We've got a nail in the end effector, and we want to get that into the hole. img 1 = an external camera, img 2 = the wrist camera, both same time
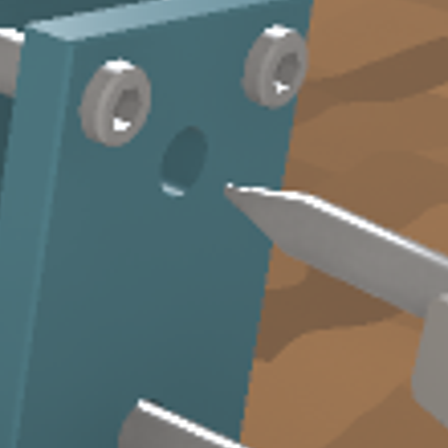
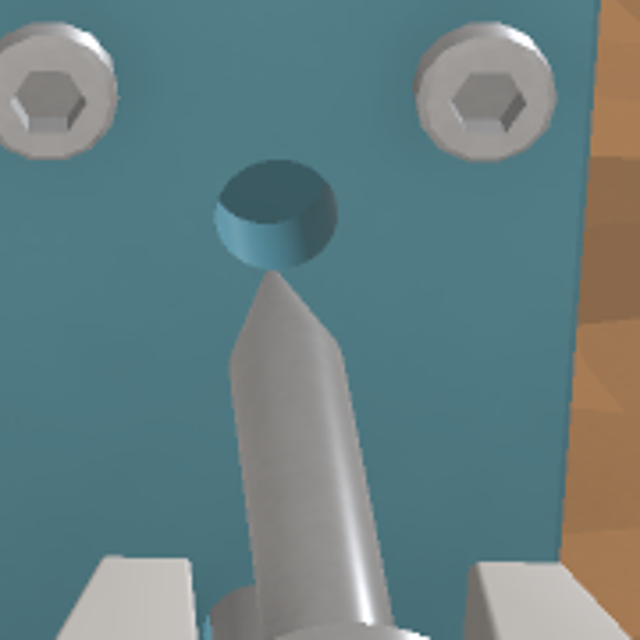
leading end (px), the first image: (226, 190)
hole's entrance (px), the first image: (183, 161)
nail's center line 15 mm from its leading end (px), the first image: (375, 259)
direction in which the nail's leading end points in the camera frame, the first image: [-0.75, -0.33, 0.57]
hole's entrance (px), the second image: (276, 215)
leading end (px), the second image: (272, 277)
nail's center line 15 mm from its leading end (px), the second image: (301, 462)
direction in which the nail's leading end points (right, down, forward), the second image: [0.02, -0.37, 0.93]
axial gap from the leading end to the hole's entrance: 5.1 mm
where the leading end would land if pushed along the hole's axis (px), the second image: (262, 227)
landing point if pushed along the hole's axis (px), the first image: (177, 170)
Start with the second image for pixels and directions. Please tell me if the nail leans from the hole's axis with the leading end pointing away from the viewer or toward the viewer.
toward
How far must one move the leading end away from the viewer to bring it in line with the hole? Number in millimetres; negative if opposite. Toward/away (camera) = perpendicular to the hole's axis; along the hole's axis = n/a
-0.5
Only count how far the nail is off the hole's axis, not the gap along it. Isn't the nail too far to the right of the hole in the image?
No
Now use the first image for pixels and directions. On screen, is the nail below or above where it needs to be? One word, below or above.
below
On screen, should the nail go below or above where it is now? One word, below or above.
above
